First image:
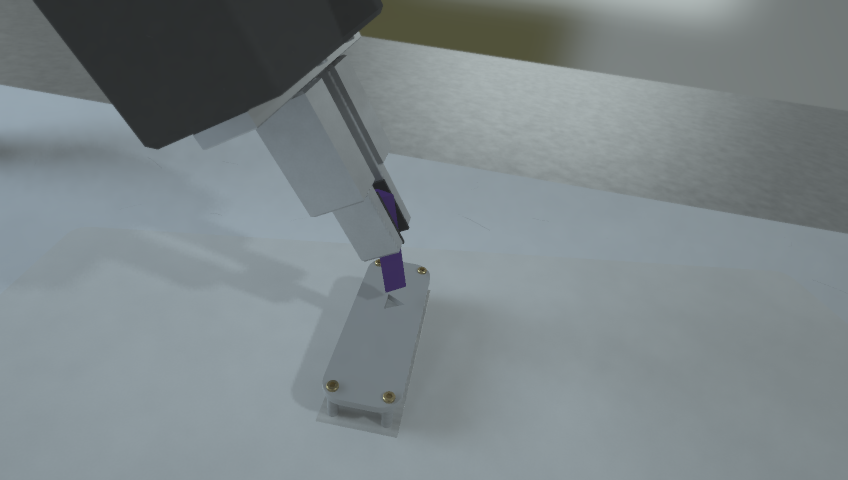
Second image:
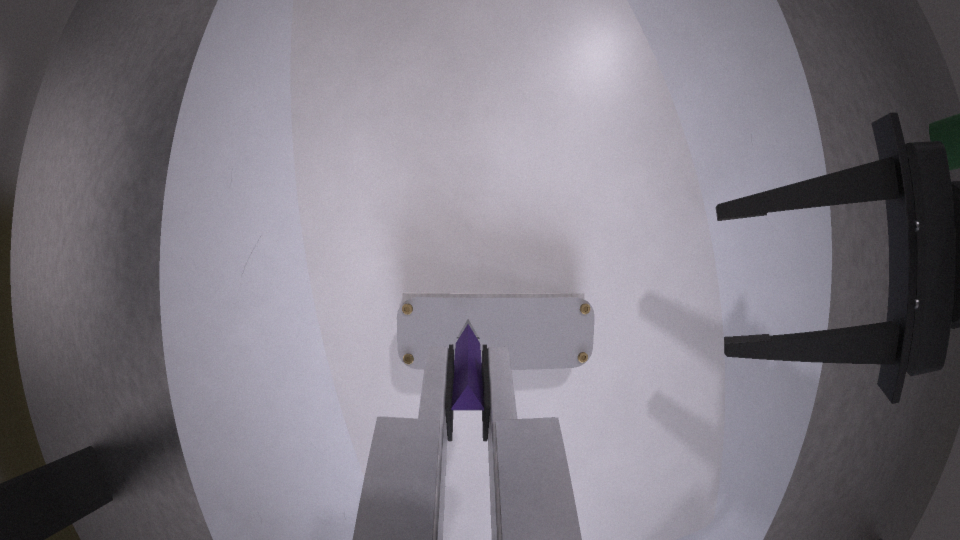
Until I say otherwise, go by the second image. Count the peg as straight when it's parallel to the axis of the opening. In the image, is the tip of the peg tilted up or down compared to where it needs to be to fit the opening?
up
